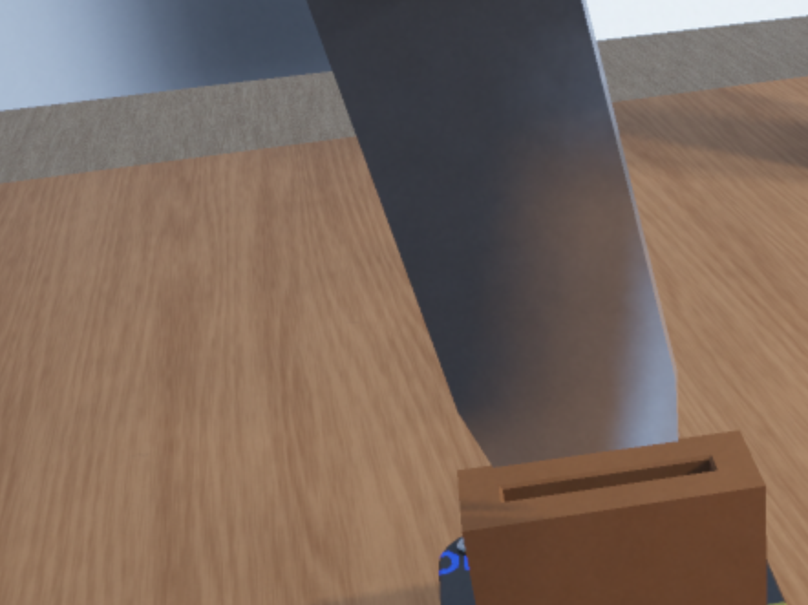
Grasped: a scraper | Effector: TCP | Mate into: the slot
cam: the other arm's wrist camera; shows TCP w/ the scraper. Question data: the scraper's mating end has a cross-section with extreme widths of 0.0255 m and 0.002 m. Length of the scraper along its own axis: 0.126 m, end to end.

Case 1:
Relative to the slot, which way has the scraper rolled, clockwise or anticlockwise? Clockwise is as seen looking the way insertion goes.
clockwise
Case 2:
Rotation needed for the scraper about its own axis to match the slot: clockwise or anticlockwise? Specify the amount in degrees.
16° anticlockwise
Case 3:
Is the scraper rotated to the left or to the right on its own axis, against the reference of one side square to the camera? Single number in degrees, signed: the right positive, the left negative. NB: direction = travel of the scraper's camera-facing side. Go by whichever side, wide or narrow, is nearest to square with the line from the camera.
-17
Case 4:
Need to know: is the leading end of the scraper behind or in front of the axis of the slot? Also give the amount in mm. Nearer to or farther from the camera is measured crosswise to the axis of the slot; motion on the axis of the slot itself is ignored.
7.6 mm in front
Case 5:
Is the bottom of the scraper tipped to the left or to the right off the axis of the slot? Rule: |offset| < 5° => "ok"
right
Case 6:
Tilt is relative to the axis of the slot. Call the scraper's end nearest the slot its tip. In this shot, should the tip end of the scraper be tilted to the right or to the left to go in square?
It should be tilted to the left.
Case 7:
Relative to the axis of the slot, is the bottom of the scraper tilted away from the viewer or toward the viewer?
toward
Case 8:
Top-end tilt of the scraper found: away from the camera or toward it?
The top end is tilted 3° away from the camera.
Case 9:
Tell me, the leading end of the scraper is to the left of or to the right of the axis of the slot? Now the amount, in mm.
2.5 mm left
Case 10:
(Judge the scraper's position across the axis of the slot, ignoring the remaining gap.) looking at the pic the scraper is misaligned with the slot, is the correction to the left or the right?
to the right
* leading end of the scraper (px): [584, 452]
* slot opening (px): [608, 477]
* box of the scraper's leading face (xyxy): [493, 436, 678, 467]
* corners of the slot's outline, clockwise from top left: [502, 486], [708, 456], [714, 469], [503, 500]
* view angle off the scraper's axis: 62°
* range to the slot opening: 14.8 cm
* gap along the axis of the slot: 8.8 mm
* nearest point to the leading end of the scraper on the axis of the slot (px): [602, 417]
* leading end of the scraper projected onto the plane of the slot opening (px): [591, 513]
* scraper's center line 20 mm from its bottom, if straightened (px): [566, 292]
